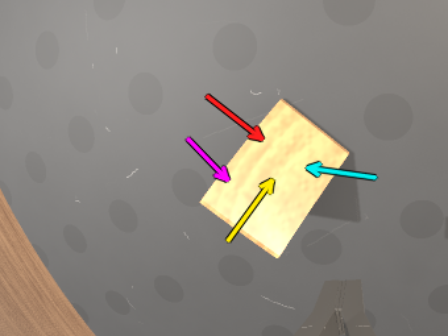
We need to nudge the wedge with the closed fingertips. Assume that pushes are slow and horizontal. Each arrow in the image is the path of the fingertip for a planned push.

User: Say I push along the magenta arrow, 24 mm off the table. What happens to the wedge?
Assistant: It slides, and turns counterclockwise by about 15° (seen from above).
